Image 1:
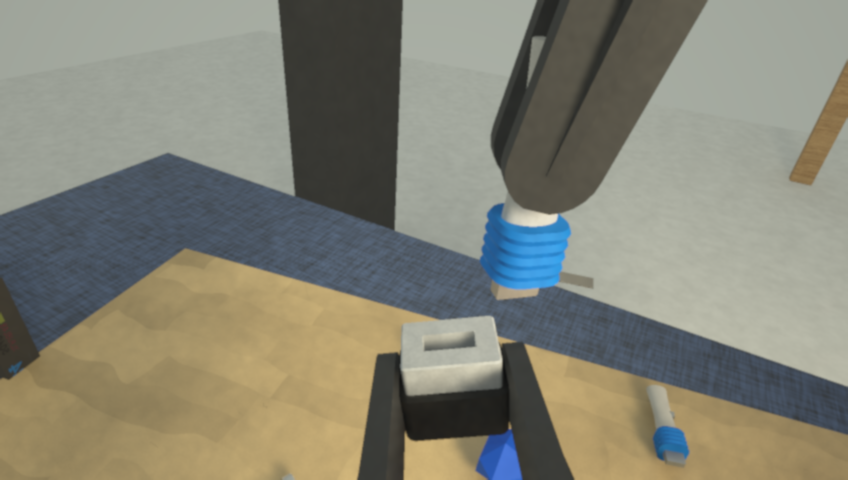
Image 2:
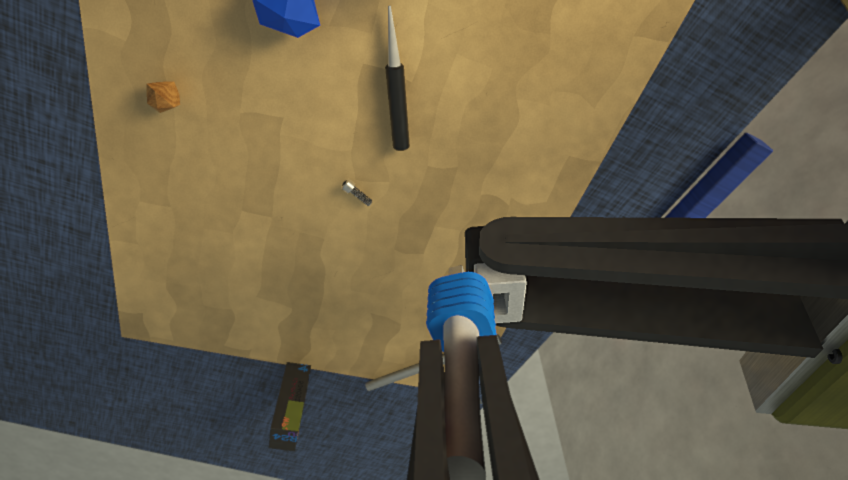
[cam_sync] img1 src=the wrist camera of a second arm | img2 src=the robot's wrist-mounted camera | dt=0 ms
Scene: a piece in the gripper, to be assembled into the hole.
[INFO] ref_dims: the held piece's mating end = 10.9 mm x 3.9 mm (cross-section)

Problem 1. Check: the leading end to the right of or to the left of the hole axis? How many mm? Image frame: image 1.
right, 16 mm

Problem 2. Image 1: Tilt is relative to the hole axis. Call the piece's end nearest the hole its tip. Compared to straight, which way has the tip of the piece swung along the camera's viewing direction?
Toward the camera

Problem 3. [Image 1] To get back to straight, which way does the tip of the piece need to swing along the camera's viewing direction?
Away from the camera

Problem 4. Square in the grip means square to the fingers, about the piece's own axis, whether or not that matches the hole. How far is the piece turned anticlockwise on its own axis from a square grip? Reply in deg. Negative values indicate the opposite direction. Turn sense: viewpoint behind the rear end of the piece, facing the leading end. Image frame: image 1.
13

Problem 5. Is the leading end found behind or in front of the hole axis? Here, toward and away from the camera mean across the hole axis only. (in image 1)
behind

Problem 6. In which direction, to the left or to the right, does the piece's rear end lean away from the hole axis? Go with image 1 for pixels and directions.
right

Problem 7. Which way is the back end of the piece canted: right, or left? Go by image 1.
It's canted right.

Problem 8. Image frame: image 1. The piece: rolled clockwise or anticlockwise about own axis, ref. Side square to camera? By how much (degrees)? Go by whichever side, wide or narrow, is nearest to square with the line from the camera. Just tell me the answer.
anticlockwise, 31 deg

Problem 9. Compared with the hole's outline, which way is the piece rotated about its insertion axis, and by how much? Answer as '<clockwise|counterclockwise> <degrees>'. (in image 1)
counterclockwise 15

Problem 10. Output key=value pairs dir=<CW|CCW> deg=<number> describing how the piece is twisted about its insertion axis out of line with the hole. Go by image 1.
dir=CCW deg=15
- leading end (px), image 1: (513, 293)
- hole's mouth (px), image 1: (449, 341)
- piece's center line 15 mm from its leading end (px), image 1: (524, 240)
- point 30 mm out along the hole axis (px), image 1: (438, 231)
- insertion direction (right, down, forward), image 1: [0.11, 0.83, 0.55]
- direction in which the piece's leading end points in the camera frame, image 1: [-0.07, 0.87, 0.49]
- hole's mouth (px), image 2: (500, 304)
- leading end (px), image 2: (460, 279)
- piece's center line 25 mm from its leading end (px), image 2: (461, 344)
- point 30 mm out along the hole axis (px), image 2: (515, 392)
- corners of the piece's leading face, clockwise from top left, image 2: (449, 267), (461, 264), (471, 290), (459, 292)
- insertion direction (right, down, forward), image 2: [-0.03, -0.74, 0.68]
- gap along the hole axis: 2 mm
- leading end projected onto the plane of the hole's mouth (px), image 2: (460, 274)
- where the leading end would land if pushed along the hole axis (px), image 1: (513, 298)
